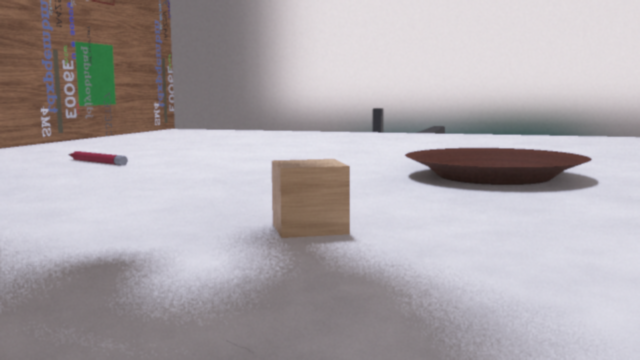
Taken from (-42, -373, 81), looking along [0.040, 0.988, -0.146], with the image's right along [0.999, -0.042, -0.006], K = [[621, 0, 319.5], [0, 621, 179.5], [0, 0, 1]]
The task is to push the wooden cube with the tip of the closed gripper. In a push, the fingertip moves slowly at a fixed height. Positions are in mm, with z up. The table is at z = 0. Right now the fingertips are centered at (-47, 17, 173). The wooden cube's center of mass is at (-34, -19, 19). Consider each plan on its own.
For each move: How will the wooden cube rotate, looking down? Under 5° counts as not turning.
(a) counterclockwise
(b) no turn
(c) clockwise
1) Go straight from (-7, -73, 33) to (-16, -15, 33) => a
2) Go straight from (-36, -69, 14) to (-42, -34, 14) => c
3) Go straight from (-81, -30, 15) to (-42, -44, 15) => a
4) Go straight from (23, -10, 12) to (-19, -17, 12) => b
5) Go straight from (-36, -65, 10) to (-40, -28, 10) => c
